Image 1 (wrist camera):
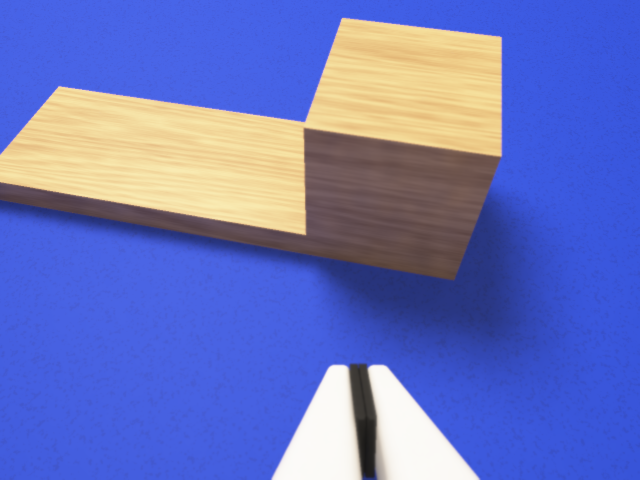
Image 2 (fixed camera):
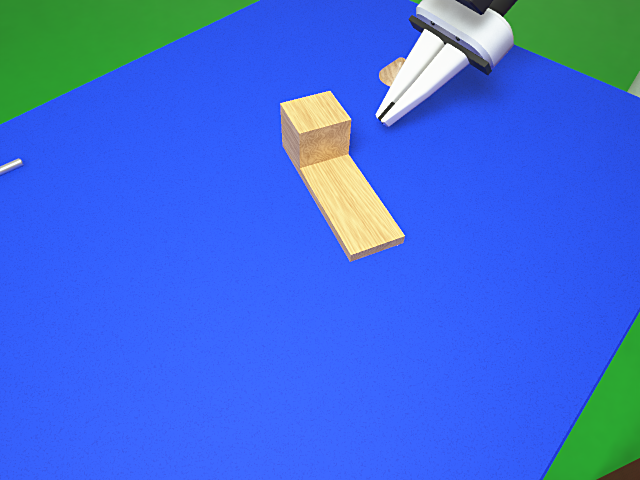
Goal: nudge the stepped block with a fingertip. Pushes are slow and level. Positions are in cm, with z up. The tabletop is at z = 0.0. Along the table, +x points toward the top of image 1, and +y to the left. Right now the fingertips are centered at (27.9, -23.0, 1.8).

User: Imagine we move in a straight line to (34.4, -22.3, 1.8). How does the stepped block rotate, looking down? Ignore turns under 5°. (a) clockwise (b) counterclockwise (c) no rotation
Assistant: c

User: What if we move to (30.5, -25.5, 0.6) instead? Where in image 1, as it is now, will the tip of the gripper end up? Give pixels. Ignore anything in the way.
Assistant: (436, 316)

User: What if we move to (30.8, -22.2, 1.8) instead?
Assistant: (321, 284)

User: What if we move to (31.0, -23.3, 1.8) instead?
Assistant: (362, 277)

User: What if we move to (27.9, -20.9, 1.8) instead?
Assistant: (268, 389)
